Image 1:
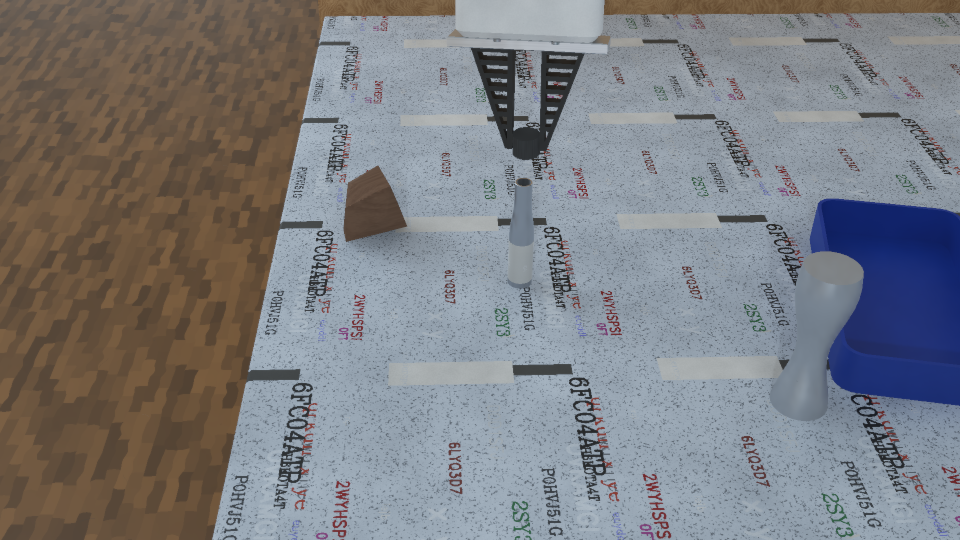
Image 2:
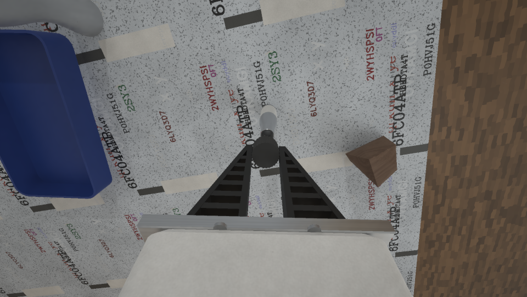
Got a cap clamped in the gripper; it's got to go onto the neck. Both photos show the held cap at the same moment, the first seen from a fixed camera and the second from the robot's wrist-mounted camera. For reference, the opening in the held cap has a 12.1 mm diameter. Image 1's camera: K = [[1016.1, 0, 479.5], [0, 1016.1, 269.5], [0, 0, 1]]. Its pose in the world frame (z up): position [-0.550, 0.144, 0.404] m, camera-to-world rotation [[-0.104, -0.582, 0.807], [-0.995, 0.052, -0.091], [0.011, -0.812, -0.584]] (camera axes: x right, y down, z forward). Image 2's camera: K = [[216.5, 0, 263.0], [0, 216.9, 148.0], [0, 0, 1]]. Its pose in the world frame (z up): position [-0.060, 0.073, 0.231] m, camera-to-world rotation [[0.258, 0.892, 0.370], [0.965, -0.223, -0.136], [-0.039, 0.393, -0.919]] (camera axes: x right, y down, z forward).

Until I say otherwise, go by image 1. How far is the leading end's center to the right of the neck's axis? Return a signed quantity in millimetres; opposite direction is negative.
+0.8
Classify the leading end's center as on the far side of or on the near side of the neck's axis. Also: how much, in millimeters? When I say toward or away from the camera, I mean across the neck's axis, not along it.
Far side, 0.7 mm
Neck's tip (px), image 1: (523, 182)
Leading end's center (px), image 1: (526, 152)
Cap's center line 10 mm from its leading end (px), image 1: (526, 138)
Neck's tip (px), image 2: (267, 136)
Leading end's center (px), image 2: (265, 147)
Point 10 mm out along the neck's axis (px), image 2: (266, 141)
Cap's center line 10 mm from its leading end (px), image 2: (265, 153)
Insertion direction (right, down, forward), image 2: [0.04, -0.39, 0.92]
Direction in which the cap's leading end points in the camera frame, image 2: [0.00, -0.36, 0.93]
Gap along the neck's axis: 20.5 mm
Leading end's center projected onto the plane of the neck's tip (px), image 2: (266, 137)
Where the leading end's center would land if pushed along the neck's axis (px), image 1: (525, 181)
